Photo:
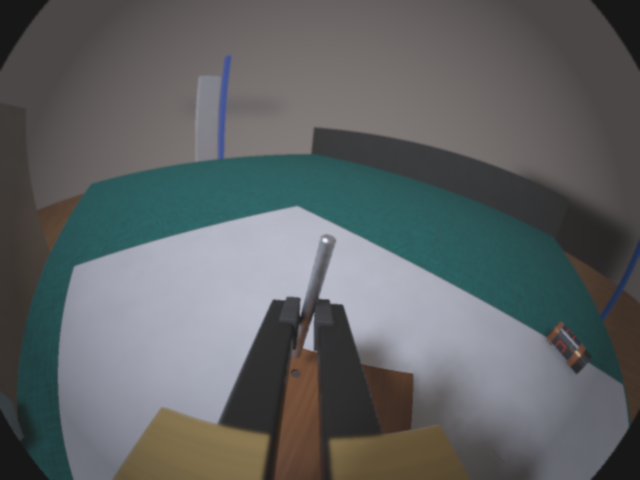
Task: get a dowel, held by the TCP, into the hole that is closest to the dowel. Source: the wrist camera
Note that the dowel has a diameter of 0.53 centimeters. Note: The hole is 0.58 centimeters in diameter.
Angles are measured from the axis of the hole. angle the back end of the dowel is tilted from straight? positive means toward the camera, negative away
+2°

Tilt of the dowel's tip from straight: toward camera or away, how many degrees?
Away, 2°

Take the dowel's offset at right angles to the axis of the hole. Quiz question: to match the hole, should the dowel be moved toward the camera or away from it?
Toward it

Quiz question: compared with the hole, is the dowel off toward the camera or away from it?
Away from it

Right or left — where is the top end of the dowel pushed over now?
It is pushed over to the right.

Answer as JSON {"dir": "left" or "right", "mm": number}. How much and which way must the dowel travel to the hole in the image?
{"dir": "right", "mm": 1}

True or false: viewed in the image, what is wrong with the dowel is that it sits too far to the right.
False

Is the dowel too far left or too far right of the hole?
left
